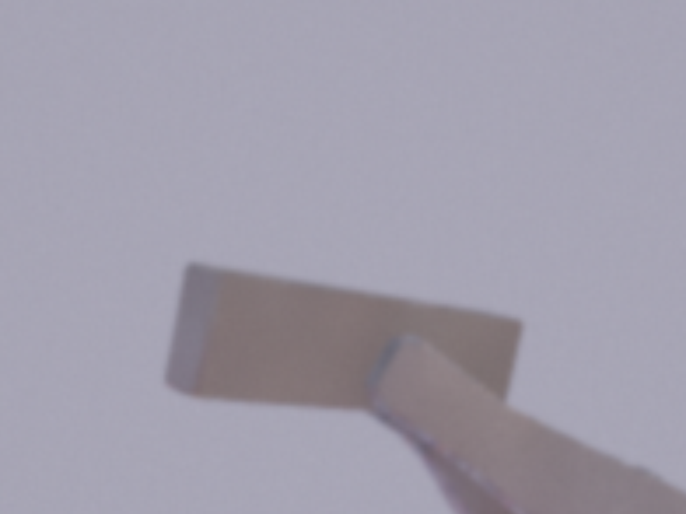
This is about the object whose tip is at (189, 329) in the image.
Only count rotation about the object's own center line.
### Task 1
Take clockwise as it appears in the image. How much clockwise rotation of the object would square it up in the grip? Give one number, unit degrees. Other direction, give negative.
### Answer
1
